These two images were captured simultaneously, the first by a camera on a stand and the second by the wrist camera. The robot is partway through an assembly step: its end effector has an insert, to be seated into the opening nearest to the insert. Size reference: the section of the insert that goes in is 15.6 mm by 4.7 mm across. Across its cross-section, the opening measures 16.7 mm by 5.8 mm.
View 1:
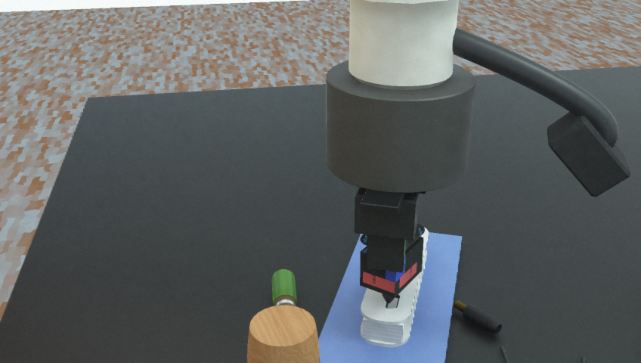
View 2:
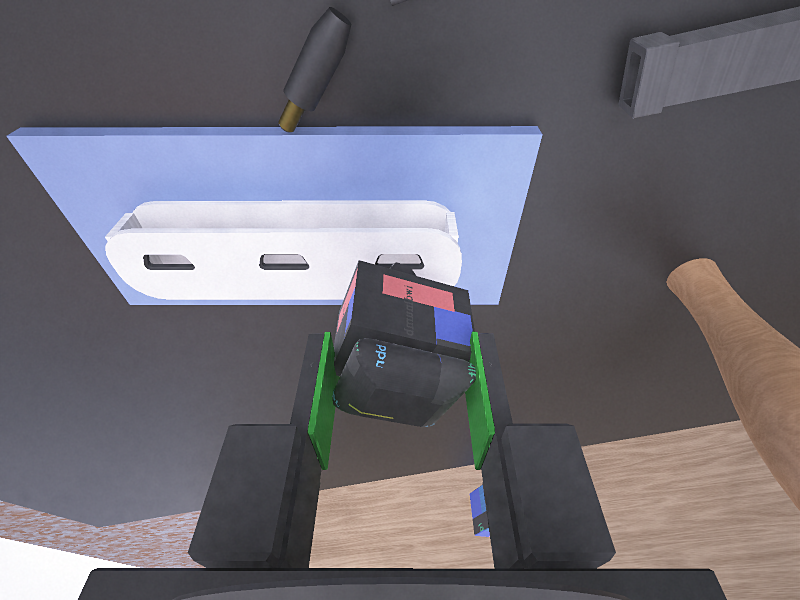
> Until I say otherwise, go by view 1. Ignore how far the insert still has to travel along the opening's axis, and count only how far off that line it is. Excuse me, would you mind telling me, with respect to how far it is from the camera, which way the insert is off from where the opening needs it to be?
Too near the camera

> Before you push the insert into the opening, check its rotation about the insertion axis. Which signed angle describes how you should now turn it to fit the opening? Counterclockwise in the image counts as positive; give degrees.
+20°

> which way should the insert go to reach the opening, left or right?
right

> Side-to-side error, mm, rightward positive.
-1.6 mm

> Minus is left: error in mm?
-1.6 mm
